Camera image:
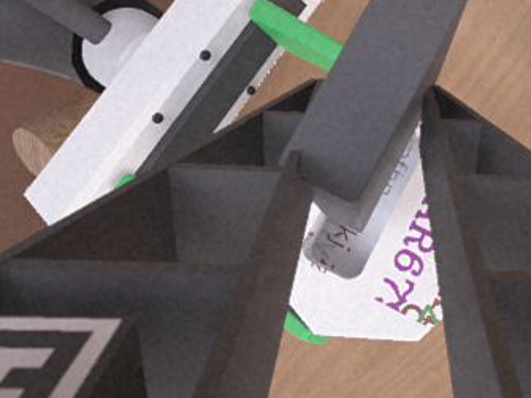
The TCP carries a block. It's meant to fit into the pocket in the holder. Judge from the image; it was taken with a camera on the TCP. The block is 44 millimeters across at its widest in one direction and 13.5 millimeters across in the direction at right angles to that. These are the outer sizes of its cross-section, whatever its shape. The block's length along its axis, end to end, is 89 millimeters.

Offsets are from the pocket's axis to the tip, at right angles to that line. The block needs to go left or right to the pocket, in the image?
Left
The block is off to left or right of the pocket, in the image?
Right
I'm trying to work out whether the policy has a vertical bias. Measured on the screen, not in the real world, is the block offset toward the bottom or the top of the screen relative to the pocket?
Top
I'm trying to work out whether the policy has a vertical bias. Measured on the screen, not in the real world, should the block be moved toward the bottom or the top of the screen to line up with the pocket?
Bottom
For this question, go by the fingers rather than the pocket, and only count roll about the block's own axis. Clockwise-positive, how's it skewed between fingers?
+25°
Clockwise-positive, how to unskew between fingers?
-25°
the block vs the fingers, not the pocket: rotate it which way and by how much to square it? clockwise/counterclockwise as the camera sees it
counterclockwise, 25°
